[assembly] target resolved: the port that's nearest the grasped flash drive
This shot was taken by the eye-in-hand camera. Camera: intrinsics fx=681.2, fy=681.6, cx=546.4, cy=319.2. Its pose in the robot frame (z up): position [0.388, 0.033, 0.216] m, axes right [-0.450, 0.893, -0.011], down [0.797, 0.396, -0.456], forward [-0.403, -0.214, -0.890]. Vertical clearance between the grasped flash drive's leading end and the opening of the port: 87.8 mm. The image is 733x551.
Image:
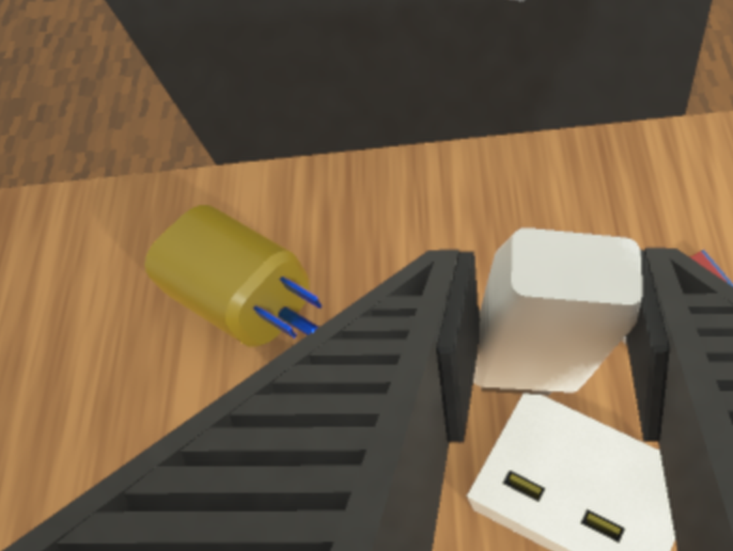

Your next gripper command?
Swing the grasped flash drive's top 12 deg left and 5 deg up in the image, pivoting on its bottom. Turn it 27 deg clockwise, as seen from its top. Shift the grasped flash drive 2.3 mm left and 3.0 mm up in the image. Then slide it straight in.
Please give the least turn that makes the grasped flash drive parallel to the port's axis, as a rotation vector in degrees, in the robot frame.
[13, 0, 0]
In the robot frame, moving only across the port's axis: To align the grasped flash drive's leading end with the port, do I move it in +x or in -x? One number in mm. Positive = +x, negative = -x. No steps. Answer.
-1.6
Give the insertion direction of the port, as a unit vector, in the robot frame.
[0.00, 0.00, -1.00]
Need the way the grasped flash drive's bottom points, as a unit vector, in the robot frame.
[0.01, -0.22, -0.97]
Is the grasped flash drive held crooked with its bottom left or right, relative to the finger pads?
Left
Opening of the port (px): (523, 485)
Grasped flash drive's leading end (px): (515, 381)
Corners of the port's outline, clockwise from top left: (509, 469), (546, 488), (538, 502), (501, 483)
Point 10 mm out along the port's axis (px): (522, 477)
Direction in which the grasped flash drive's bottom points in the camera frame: [-0.19, 0.36, 0.91]
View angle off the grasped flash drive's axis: 18 deg
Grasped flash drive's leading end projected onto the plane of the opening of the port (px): (531, 496)
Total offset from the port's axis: 3.7 mm
